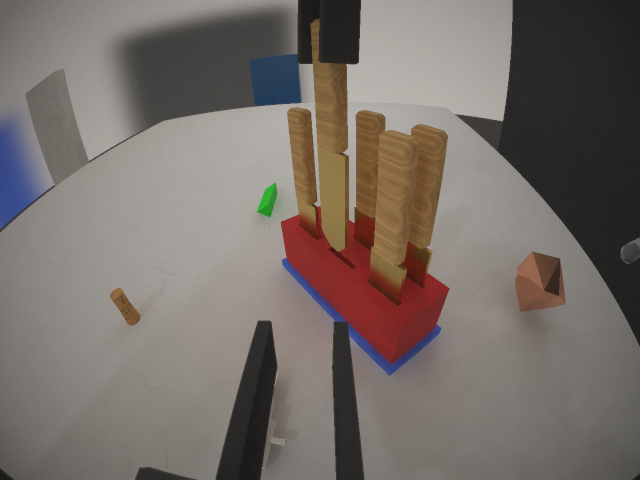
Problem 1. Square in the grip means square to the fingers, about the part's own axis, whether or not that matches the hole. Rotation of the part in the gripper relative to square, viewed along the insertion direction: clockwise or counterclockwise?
Counterclockwise
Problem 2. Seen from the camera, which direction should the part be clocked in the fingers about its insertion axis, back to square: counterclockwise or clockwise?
clockwise
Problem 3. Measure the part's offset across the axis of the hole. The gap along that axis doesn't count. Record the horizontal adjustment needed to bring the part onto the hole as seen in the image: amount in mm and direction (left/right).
5 mm right
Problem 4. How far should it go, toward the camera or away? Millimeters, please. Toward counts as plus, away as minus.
-5 mm
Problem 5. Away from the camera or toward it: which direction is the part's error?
Toward the camera.
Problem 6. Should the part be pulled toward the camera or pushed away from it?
pushed
